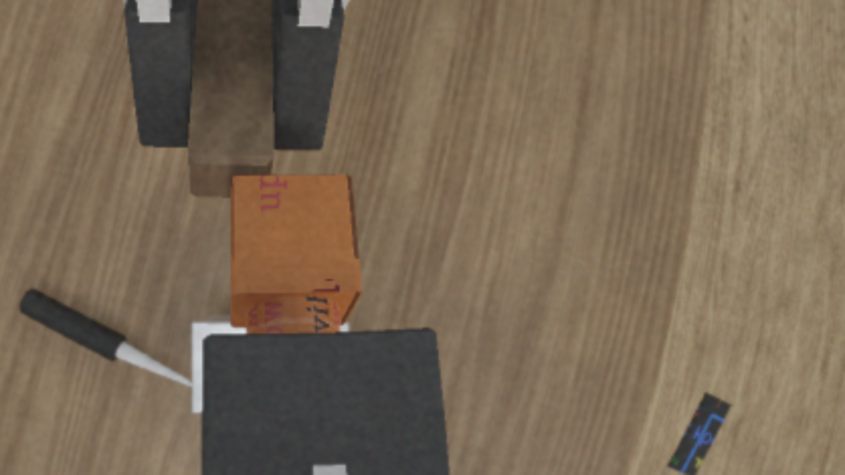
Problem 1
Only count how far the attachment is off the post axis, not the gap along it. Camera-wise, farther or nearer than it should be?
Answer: Farther
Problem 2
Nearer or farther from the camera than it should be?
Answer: farther
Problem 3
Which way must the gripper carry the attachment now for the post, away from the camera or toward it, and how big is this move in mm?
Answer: Toward the camera, 4.8 mm.
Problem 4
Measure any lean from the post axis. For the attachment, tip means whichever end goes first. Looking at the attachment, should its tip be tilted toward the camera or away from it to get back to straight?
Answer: away
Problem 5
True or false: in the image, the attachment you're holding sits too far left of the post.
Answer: False
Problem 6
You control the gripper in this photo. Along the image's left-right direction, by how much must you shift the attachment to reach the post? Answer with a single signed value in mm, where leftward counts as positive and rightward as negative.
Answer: +8.6 mm
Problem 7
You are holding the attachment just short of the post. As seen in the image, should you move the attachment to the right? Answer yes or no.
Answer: No
